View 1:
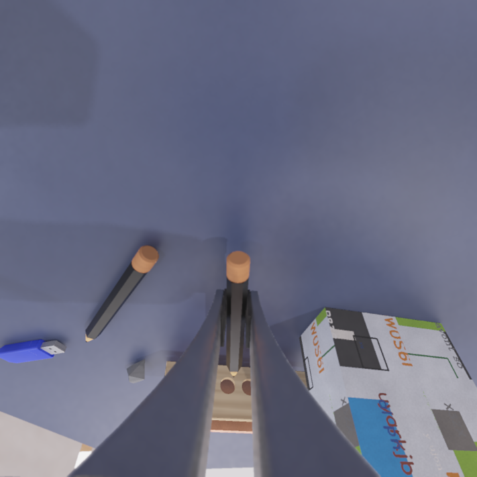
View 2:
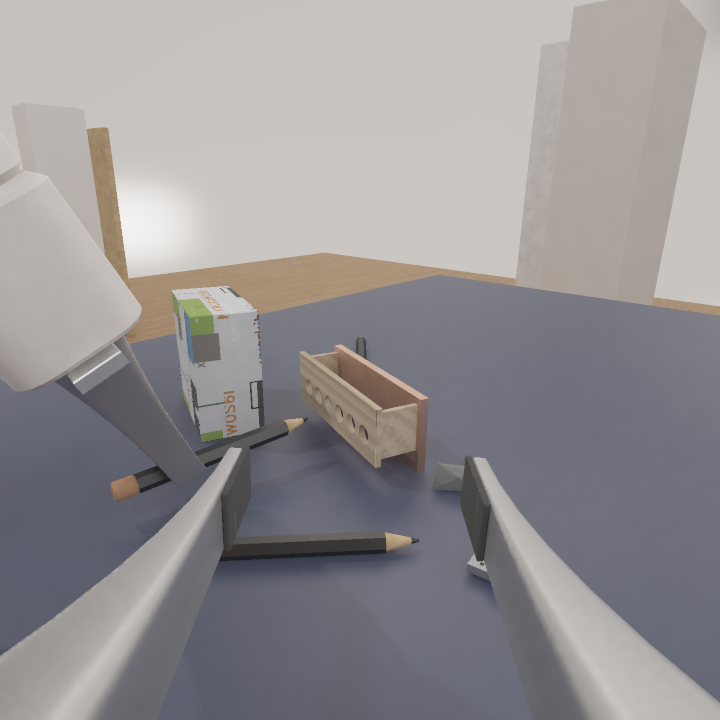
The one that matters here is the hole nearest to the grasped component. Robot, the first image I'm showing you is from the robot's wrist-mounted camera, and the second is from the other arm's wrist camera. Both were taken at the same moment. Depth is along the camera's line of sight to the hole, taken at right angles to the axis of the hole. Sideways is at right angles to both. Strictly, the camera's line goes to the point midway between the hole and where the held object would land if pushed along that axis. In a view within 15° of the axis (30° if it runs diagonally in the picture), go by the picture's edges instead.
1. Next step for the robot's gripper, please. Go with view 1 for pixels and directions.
Tilt the grasped component's back end 10.7 degrees to the right, pivoting on its leading end. Move the grasped component 0.7 mm to the left and 0.8 mm further from the camera. Then push it straight in.
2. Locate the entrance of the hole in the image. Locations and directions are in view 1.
[227, 385]
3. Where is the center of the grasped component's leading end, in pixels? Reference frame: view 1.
[233, 376]
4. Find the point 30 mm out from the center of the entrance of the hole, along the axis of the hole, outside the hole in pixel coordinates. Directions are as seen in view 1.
[235, 370]
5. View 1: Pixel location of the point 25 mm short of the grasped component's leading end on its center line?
[234, 358]
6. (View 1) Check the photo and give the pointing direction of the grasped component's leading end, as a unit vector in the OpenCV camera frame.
[-0.03, 0.76, 0.65]
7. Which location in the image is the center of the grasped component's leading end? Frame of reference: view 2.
[308, 418]
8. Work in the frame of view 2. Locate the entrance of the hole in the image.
[339, 413]
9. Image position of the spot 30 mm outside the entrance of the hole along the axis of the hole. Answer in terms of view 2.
[295, 422]
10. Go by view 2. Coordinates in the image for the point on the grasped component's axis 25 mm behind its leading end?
[272, 431]
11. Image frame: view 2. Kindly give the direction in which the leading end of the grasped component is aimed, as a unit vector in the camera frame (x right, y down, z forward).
[0.79, -0.26, 0.56]
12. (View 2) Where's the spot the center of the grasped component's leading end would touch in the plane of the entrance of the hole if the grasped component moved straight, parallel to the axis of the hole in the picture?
[338, 411]
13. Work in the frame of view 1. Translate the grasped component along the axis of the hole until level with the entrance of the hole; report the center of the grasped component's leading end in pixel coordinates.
[228, 387]
